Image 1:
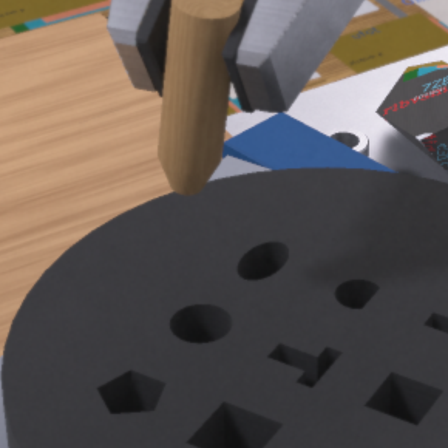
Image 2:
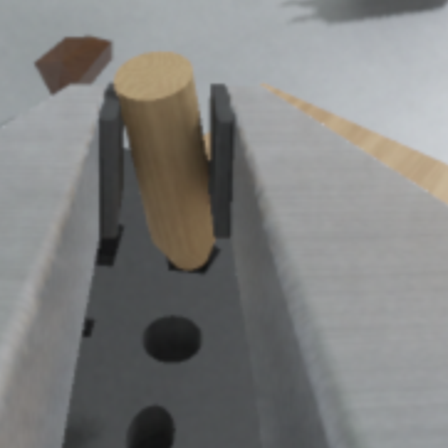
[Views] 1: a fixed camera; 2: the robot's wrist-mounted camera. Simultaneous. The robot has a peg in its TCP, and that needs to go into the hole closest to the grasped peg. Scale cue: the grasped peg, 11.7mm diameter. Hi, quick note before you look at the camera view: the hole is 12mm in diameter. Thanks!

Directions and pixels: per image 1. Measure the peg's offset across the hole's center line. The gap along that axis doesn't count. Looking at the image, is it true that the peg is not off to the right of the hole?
Yes

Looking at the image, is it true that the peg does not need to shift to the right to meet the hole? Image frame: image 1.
No

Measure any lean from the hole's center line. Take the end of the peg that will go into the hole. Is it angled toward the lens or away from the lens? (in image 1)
Away from the lens

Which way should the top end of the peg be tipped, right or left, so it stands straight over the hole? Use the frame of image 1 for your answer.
It should be tipped left.

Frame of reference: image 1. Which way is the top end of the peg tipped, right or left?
It's tipped right.

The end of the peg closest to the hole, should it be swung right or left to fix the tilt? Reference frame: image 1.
It should be swung right.

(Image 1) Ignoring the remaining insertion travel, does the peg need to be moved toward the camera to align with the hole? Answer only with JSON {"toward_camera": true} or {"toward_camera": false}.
{"toward_camera": true}
